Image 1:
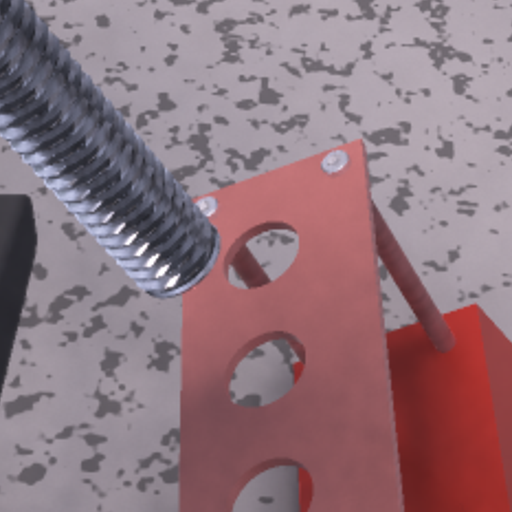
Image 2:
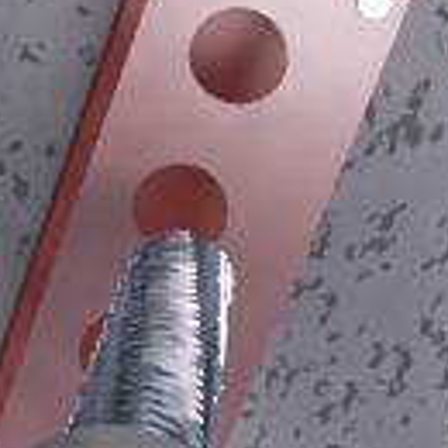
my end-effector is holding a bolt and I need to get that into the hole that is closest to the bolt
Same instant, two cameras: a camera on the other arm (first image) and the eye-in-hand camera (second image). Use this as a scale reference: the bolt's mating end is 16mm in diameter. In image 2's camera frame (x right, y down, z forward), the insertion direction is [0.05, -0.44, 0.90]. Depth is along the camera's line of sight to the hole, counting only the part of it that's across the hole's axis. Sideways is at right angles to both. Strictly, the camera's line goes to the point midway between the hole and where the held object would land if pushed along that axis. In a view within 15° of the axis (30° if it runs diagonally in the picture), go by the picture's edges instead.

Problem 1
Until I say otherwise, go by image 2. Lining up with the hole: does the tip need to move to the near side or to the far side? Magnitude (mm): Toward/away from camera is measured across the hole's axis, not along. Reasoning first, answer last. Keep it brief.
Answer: Image 2: tip at x=178, y=279, hole at x=179, y=210
Image 1: tip at x=181, y=261, hole at x=264, y=368
Let g be the gap along the axis, d the offset away from image 2's camera, and s the offset to the right in image 2
s ≈ 0.0 mm
In image 2 it looks 10.2 mm out along the axis: 0.26 g + 0.97 d = 10.2
In image 1 it looks 22.1 mm out along the axis: 0.71 g - 0.7 d - 0.1 s = 22.1
Solving: g = 32.8 mm, d = 1.7 mm
So: 1.7 mm to the near side
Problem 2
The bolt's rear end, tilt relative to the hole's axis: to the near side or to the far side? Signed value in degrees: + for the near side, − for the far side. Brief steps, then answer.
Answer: If it were straight, the bolt would be seen about 18° from end-on
It's seen about 17° from end-on
Its rear end leans 18 - 17 = 1° to the near side, so its tip points to the far side
So: 1
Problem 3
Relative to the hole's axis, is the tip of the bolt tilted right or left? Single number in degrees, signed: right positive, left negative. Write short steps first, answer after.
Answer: Tip at x=178, y=279
50 mm back along its center line: x=149, y=403
If it were straight, that would be at x=175, y=415
The difference has a component of 25.7 px left
At about 8.8 px/mm, that's 25.7 / 8.8 = 2.9 mm
Its rear end leans asin(2.9 / 50) = 3° that way, so its tip points right
So: 3
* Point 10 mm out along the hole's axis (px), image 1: x=239, y=336
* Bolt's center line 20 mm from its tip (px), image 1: x=115, y=185
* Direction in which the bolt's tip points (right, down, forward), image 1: [0.45, 0.63, 0.64]
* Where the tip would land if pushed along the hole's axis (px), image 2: x=179, y=219
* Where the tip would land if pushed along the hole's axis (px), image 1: x=267, y=374
